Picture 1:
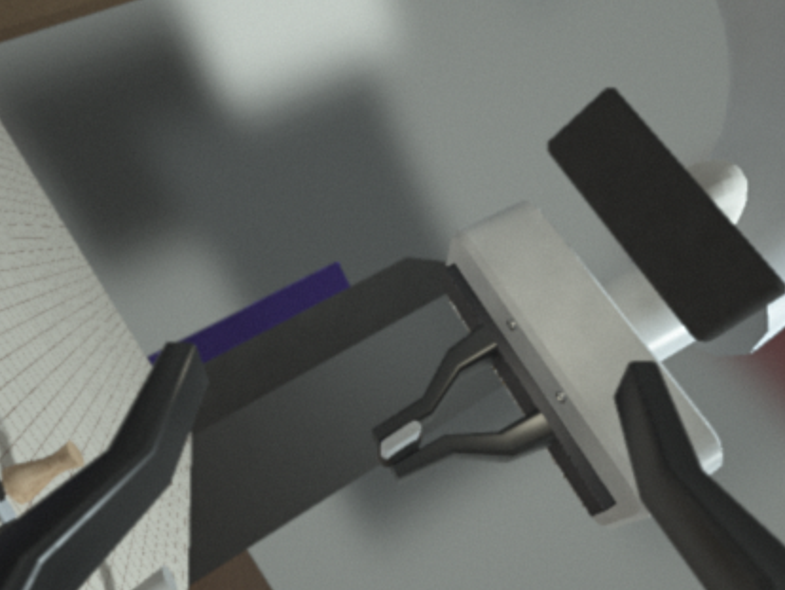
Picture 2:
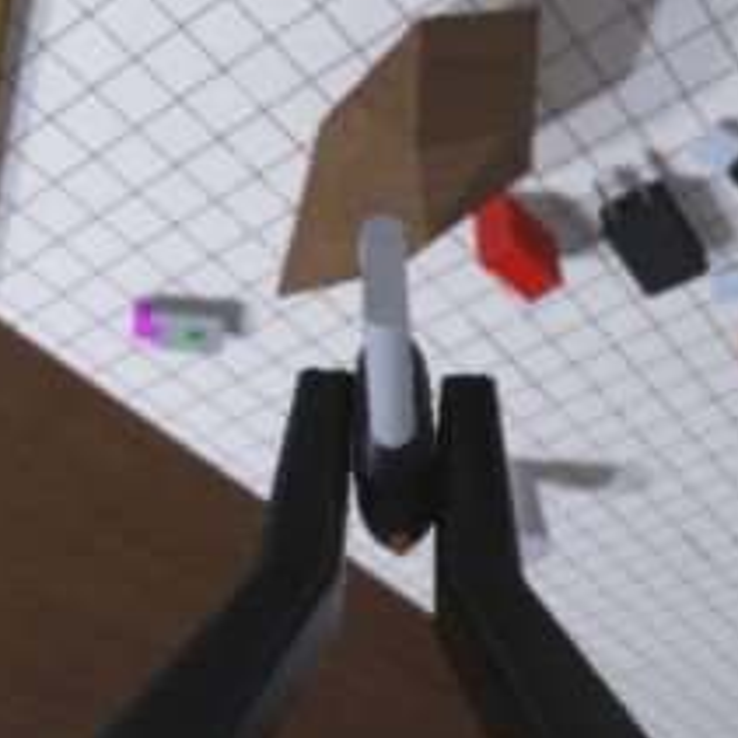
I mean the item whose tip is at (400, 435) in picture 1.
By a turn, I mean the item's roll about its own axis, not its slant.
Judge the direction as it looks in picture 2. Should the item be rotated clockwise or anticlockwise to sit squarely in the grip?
Clockwise
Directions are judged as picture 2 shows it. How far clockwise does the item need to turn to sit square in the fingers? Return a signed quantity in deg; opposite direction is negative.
4
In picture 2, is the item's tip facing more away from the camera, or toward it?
Toward
